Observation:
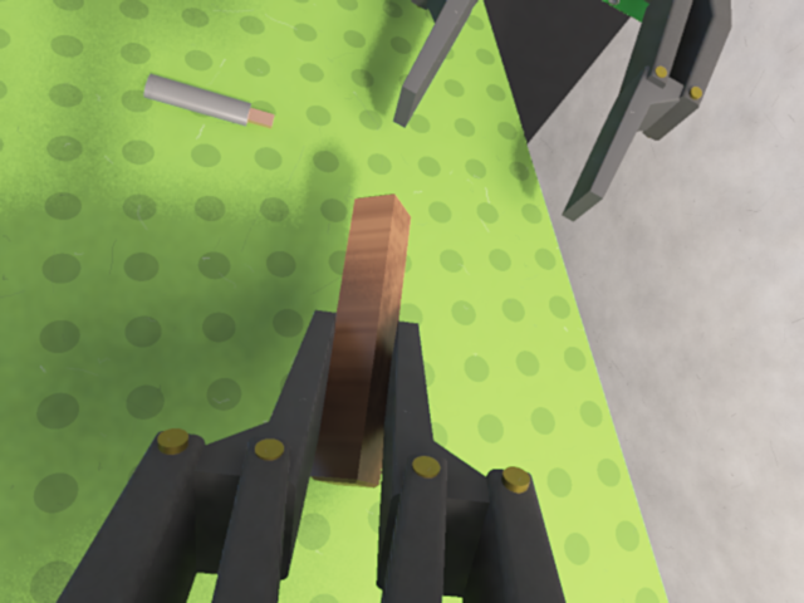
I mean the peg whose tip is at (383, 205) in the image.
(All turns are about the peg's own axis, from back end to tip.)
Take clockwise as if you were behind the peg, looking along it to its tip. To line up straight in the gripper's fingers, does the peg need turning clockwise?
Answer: yes
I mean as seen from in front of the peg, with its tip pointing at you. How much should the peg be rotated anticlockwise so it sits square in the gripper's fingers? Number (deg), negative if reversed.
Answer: 27
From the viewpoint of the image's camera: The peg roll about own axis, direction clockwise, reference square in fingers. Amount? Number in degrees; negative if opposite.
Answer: -27
